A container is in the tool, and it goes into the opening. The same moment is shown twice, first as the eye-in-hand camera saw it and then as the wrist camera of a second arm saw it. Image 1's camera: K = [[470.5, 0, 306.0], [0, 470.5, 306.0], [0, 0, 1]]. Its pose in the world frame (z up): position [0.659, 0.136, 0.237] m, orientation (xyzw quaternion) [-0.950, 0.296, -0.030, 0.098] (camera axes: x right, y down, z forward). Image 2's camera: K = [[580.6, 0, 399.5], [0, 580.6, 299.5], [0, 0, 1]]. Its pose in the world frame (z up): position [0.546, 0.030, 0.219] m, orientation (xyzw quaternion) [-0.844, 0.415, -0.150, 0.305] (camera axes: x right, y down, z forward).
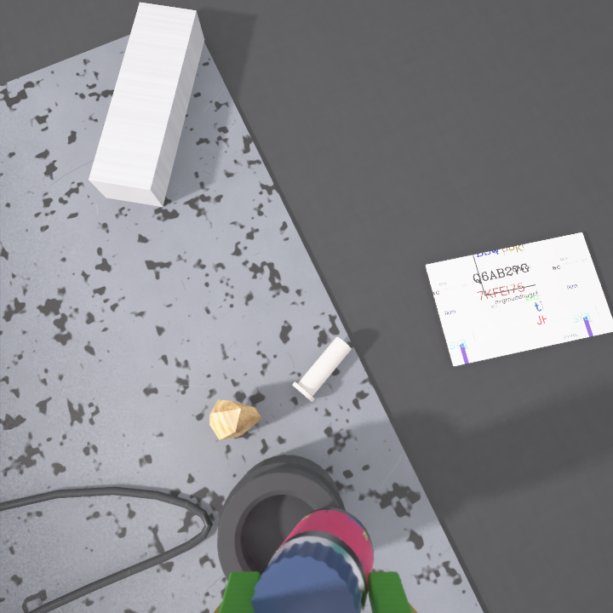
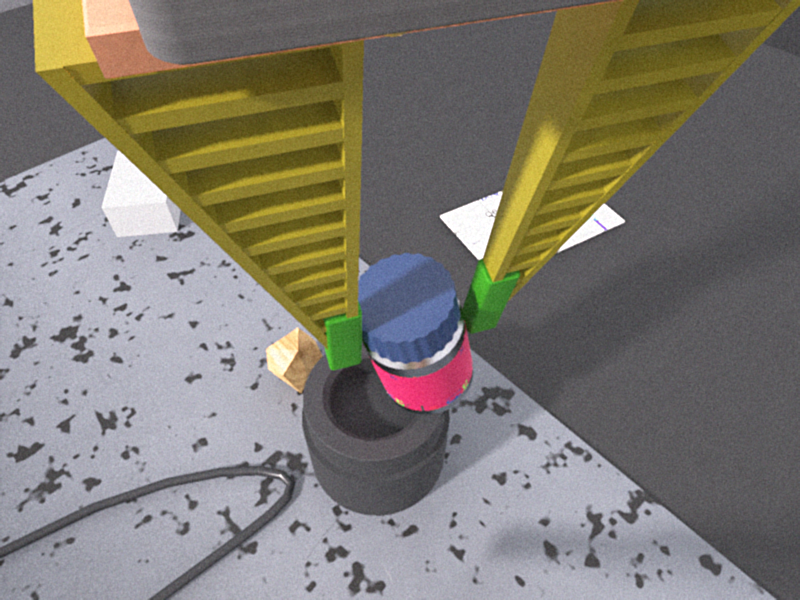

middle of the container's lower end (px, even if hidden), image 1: (332, 549)
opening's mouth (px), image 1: (281, 540)
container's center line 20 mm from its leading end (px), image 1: (322, 571)
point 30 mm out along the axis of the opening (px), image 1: (277, 567)
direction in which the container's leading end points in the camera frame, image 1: [0.21, 0.15, 0.97]
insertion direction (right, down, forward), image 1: [0.00, 0.20, 0.98]
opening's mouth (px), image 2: (374, 392)
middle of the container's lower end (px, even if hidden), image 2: (428, 374)
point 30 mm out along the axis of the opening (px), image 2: (371, 342)
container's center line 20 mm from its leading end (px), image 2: (419, 346)
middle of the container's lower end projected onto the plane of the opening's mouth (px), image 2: (428, 382)
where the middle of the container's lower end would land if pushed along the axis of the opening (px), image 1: (331, 545)
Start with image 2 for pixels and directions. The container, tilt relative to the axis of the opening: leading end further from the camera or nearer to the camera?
further
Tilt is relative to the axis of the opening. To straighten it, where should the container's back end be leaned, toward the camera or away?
It should be leaned away from the camera.
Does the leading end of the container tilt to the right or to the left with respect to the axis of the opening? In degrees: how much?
11 degrees right
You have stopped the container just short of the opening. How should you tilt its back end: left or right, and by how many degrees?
Right, 11°
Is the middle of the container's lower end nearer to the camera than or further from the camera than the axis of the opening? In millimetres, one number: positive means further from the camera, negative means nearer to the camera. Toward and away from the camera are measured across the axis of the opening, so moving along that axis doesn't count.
4
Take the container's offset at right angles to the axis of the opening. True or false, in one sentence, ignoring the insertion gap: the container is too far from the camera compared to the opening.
True, it is too far from the camera.
